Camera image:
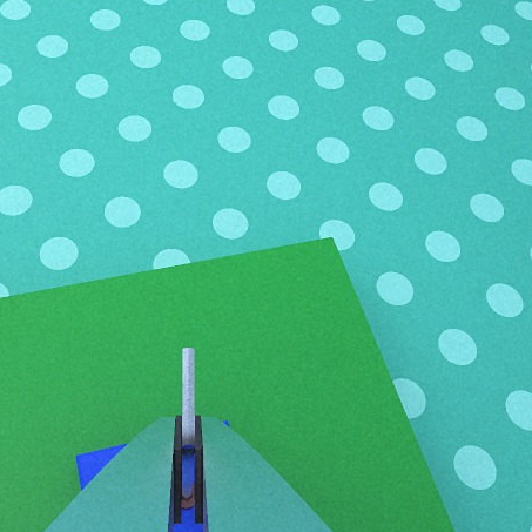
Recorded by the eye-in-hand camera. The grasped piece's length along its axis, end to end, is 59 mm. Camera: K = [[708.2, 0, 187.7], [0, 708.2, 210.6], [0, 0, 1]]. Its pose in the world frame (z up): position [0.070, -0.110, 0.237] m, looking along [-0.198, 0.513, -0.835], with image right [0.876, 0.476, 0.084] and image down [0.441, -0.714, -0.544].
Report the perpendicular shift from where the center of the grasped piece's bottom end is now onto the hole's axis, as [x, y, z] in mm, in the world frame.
[0.0, 0.2, 0.0]
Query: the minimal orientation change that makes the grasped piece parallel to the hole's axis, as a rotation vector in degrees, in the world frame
[-3, 3, 0]
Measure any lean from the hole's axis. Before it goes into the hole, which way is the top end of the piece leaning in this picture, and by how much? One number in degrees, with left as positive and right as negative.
4°
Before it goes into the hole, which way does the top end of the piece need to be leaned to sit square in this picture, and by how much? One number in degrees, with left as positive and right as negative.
-4°
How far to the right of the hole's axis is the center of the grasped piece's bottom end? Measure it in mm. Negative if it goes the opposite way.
0
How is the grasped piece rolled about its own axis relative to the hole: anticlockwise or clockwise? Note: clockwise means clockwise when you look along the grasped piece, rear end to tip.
clockwise
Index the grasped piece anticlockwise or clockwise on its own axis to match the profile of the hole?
anticlockwise
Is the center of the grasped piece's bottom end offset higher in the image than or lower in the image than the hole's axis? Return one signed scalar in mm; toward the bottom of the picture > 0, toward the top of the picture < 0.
0
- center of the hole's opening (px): [186, 494]
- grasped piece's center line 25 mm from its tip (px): [187, 473]
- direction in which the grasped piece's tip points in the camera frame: [-0.01, 0.53, 0.84]
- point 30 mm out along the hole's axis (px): [195, 468]
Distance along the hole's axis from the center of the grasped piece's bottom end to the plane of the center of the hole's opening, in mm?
Hard to tell from nearly end-on: probably 0 to 13 mm. A look from the side would help.
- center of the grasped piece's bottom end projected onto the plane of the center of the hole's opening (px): [185, 494]
